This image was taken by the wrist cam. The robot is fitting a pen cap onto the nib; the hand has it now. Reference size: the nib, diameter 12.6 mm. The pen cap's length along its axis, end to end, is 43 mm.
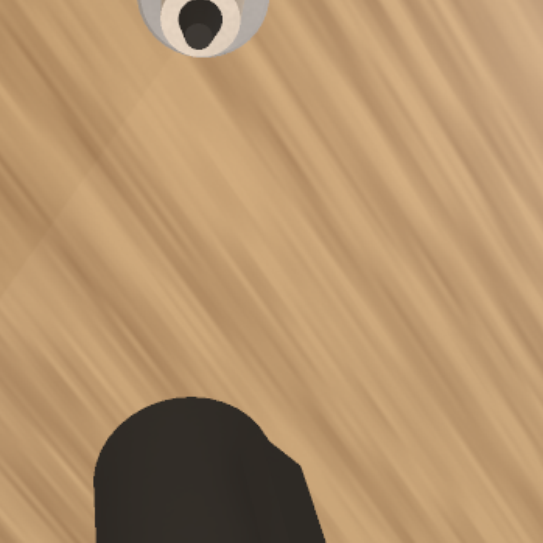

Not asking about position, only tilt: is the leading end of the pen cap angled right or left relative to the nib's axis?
Left
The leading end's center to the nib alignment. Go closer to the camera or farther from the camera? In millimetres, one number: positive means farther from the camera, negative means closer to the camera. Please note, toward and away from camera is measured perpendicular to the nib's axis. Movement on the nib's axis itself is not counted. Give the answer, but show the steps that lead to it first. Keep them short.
Leading end at (185, 476), nib at (198, 36)
Gap along the axis ≈ 60.0 mm
Pushed straight on, it lands at (204, 200)
Its miss has a component of 162.5 px farther from the camera
Scale that way ≈ 6.58 px/mm
Offset = 162.5 / 6.58 = 24.7 mm
Answer: -24.7
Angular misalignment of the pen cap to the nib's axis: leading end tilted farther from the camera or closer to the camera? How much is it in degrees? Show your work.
If it were straight, the pen cap would be seen about 40° from end-on
It's seen about 34° from end-on
Its back end leans 40 - 34 = 6° closer to the camera, so its leading end points farther from the camera
Answer: 6 deg farther
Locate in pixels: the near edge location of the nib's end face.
(199, 23)
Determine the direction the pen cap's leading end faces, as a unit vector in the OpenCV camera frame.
[-0.12, -0.29, 0.95]
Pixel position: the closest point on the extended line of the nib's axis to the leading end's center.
(175, 254)
